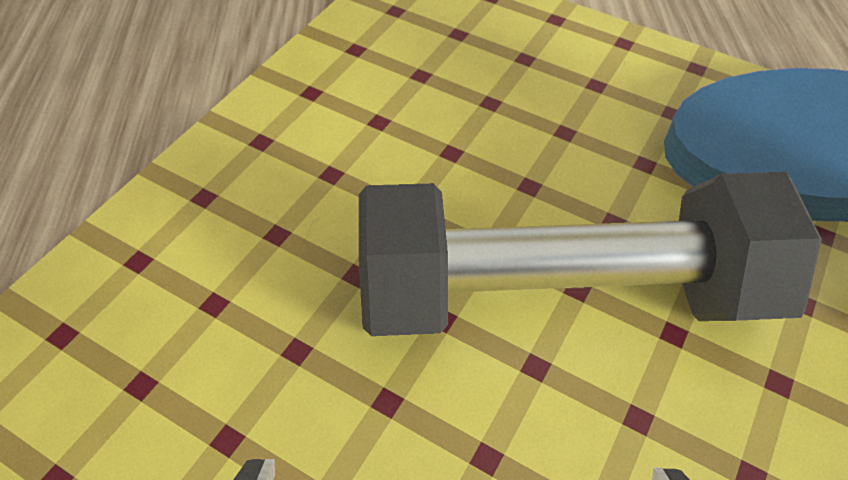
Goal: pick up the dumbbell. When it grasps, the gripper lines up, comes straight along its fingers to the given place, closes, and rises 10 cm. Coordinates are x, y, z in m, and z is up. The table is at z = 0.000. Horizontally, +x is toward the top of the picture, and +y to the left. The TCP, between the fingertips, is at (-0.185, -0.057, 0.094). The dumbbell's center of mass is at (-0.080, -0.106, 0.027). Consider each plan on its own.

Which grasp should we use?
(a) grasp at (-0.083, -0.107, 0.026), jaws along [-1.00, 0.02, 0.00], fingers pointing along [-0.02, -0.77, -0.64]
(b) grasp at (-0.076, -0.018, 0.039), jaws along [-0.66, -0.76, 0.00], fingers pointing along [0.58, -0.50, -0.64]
(a)
